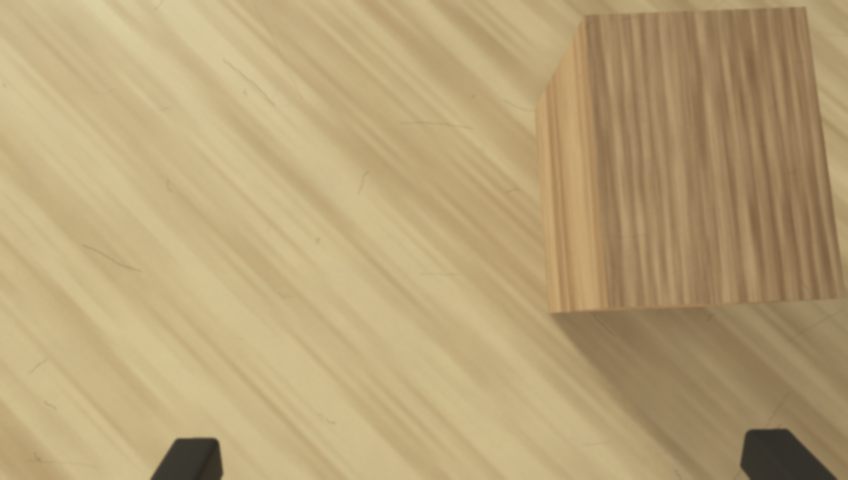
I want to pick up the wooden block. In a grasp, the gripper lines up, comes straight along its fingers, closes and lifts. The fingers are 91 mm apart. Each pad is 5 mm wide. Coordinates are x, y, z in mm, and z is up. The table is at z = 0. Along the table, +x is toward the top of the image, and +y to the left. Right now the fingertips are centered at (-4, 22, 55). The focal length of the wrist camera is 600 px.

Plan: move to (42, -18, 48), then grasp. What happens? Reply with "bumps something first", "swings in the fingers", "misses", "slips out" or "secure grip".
secure grip

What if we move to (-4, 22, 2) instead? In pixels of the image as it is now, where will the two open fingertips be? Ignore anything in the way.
(289, 412) and (635, 407)

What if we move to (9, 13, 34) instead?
(302, 367) and (728, 361)
